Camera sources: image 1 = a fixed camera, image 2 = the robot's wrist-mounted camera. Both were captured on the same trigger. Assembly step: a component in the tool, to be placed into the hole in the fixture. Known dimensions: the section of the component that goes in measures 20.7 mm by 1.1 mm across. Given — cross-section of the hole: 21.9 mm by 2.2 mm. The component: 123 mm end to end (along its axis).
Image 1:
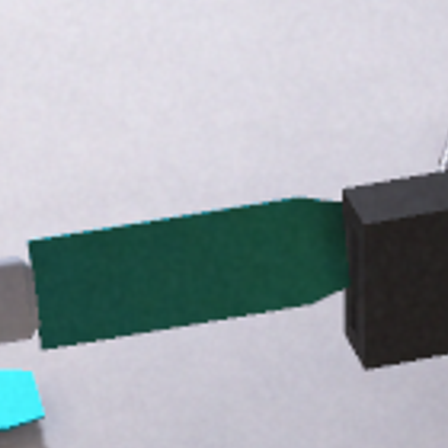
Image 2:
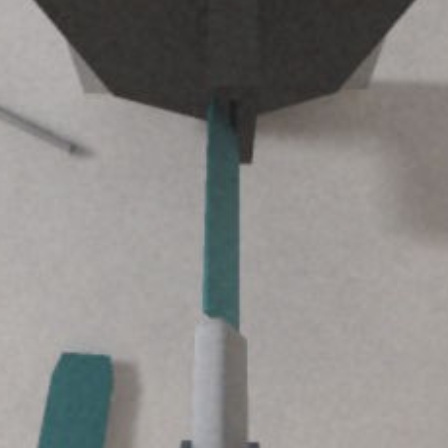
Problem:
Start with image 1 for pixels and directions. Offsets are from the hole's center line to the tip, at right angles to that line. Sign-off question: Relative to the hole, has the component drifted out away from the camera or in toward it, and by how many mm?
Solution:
In toward the camera, 2 mm

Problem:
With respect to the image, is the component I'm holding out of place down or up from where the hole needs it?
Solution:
up
